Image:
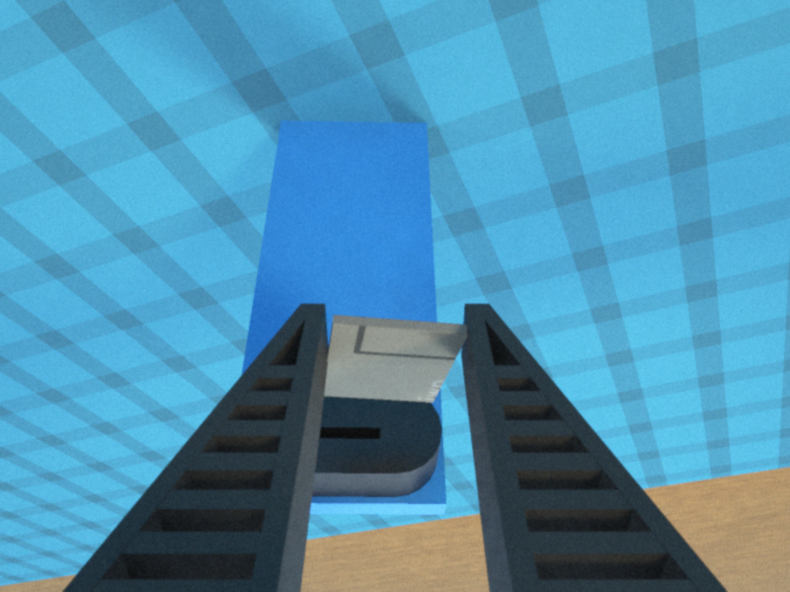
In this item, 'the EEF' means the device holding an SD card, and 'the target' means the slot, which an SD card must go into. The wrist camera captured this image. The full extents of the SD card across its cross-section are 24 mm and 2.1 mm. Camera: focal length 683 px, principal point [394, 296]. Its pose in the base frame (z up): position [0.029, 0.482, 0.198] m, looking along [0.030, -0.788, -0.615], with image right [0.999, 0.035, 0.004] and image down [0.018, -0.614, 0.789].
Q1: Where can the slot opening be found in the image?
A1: [327, 432]

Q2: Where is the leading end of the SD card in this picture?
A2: [378, 394]

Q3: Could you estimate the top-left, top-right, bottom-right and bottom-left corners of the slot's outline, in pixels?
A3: [274, 426], [380, 427], [380, 439], [273, 438]

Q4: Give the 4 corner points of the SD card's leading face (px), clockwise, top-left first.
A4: [322, 387], [432, 393], [433, 402], [322, 396]

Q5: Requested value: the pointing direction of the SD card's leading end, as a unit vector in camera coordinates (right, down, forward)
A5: [-0.15, 0.51, 0.85]

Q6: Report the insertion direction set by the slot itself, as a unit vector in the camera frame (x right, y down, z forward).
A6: [-0.03, 0.61, 0.79]

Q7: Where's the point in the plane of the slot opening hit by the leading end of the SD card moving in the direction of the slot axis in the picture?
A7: [377, 430]

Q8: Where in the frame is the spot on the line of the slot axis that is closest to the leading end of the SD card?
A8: [323, 397]

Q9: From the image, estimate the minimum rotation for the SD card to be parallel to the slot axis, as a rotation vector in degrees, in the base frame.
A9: [-7, 0, 7]

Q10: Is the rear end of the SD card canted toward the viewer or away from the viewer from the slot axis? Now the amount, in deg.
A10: Toward, 7°

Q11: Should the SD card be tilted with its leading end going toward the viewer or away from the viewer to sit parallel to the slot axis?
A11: Toward

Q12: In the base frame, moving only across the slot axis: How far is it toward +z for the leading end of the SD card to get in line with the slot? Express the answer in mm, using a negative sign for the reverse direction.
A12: 0.7

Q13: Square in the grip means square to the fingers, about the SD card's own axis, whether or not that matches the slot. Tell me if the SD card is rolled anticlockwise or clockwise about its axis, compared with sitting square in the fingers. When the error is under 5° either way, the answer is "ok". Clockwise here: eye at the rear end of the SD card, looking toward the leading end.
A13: ok

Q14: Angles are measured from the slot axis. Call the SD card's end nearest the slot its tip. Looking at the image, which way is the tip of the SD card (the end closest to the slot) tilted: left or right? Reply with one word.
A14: left

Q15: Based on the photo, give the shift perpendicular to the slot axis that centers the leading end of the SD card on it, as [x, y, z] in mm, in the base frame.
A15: [-11.8, -0.1, 0.7]

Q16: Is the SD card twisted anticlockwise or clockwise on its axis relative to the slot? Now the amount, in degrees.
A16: 0°

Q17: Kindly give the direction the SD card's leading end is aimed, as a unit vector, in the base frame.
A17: [-0.11, -0.99, -0.12]
